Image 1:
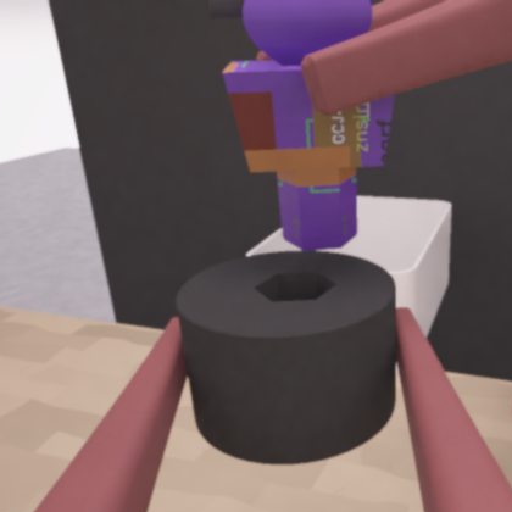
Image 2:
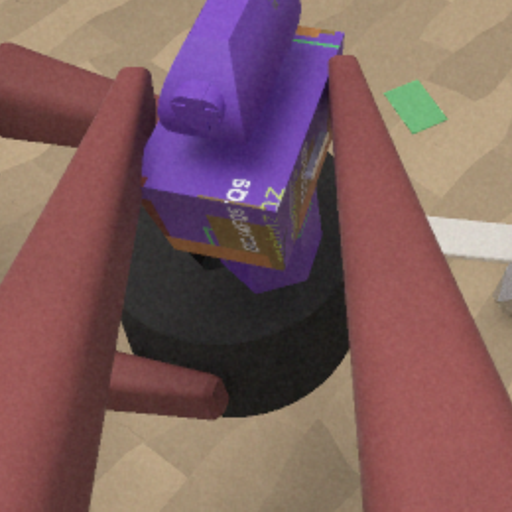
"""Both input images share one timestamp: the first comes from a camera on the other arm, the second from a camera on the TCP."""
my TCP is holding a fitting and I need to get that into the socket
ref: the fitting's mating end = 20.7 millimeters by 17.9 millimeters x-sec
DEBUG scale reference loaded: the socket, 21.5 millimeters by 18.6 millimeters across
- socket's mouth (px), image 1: [295, 286]
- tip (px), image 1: [320, 238]
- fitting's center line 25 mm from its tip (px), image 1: [315, 147]
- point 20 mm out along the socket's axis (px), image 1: [289, 211]
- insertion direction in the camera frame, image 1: [0.02, 0.92, 0.40]
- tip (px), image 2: [272, 251]
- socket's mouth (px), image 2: [226, 228]
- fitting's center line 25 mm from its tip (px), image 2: [257, 175]
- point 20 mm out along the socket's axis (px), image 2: [216, 173]
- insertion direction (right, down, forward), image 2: [-0.02, 0.69, 0.72]
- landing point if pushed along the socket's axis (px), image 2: [275, 272]
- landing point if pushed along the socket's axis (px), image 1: [322, 266]
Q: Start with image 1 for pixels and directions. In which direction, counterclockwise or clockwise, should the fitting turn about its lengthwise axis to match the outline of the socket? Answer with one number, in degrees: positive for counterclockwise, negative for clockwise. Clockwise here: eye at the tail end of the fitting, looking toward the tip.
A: -3
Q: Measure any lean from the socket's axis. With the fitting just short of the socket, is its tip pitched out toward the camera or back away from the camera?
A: Back away from the camera
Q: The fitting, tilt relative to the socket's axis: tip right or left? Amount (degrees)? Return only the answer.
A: 0°
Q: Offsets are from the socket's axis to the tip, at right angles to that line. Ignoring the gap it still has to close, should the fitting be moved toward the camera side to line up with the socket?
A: Yes
